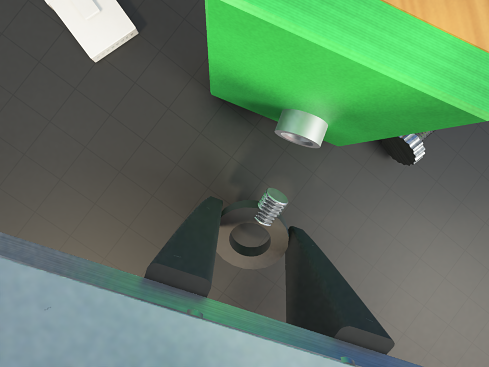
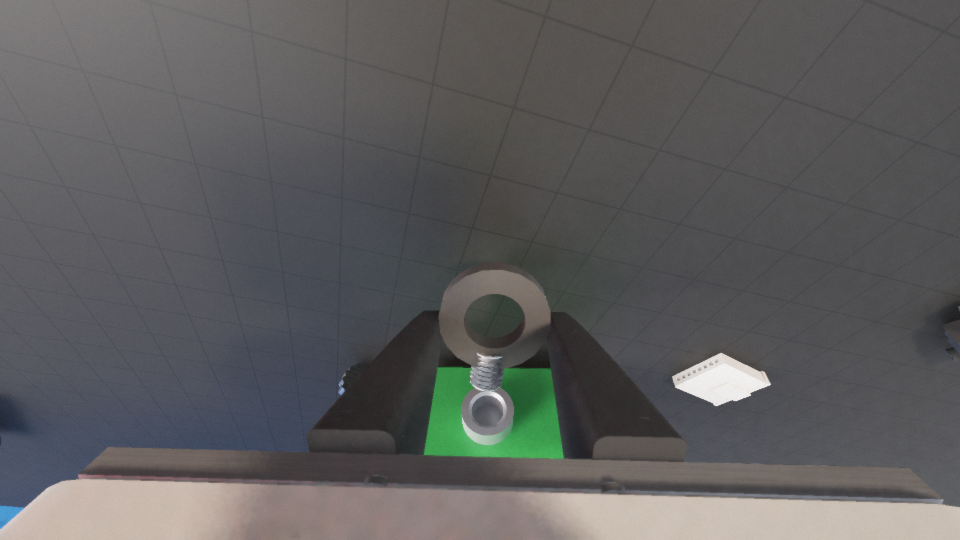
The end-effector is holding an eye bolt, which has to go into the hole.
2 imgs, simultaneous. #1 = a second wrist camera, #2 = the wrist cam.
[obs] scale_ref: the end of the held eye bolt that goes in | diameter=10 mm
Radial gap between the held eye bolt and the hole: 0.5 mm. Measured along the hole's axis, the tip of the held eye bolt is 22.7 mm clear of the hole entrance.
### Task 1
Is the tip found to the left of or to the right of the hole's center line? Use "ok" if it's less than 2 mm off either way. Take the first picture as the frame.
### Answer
ok
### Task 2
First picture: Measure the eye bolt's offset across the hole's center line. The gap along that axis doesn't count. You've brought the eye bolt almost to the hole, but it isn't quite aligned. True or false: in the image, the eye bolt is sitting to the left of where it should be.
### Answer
False
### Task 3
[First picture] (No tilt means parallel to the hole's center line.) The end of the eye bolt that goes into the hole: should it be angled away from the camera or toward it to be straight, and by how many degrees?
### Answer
Away from the camera, 24°
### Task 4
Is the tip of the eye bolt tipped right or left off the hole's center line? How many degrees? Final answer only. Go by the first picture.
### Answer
12 degrees right
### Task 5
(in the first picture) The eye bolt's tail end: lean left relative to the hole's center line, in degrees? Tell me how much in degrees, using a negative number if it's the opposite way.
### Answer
12
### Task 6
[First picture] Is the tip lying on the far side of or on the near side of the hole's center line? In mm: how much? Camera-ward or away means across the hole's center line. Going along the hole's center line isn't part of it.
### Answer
1.6 mm to the near side
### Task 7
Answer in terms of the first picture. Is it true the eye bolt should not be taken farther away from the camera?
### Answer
No
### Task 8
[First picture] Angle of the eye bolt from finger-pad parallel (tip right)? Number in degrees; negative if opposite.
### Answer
6
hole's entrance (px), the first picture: [296, 139]
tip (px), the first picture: [277, 195]
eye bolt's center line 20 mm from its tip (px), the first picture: [252, 232]
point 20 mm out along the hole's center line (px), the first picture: [278, 188]
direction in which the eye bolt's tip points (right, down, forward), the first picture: [0.46, -0.77, -0.43]
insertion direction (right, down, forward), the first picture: [0.35, -0.94, -0.02]
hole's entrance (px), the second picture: [487, 409]
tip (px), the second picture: [485, 381]
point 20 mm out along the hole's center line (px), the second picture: [487, 380]
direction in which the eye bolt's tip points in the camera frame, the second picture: [-0.10, 0.93, 0.35]
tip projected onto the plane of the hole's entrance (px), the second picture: [486, 413]
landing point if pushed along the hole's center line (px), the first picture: [299, 139]
